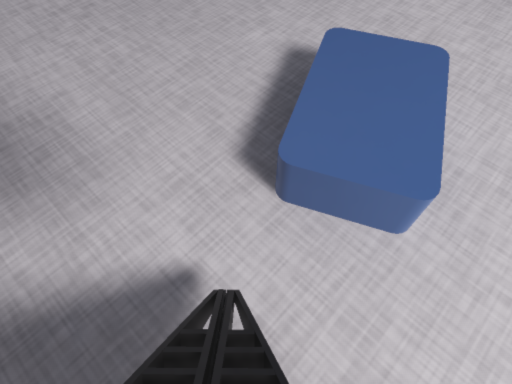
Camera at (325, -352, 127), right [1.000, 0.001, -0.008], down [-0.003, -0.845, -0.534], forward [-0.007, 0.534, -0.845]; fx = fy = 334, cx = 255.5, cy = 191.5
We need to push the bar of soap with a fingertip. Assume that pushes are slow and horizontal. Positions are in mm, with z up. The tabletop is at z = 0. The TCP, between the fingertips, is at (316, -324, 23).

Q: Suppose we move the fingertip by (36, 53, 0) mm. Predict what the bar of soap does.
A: It slides along with almost no turn.
